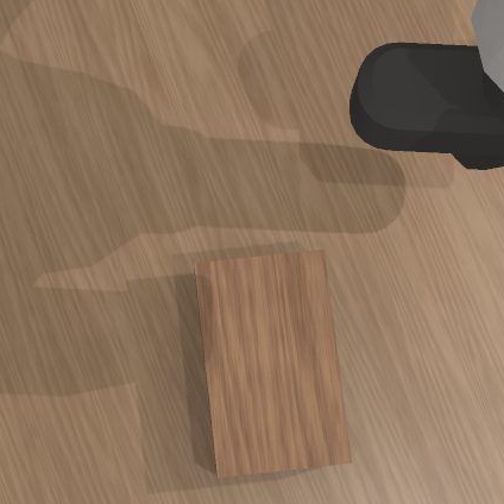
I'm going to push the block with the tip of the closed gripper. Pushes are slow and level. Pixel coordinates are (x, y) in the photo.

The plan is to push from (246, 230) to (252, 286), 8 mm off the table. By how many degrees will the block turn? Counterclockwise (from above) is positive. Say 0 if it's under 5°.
0
